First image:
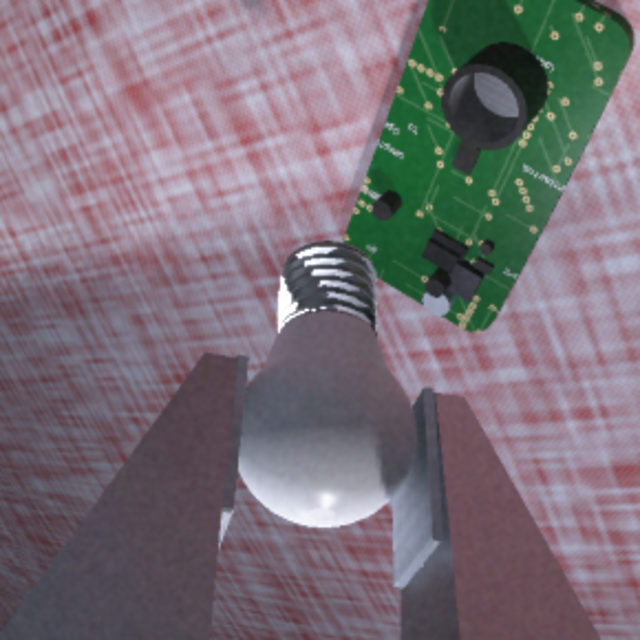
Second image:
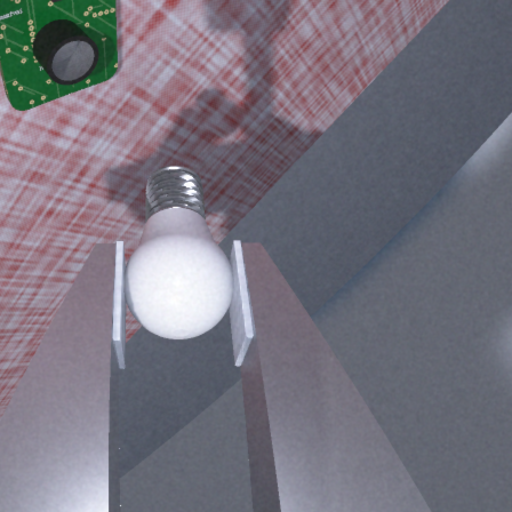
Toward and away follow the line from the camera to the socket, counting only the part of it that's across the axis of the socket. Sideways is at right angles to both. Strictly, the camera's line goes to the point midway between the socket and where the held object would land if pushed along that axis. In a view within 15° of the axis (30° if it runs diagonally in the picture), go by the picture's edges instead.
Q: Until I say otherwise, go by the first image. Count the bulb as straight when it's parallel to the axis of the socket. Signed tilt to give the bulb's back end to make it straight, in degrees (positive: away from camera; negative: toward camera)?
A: +9°
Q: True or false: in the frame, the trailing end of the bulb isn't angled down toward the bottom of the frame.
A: False
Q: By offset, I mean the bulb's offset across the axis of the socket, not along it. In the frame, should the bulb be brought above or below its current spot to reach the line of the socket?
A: Above
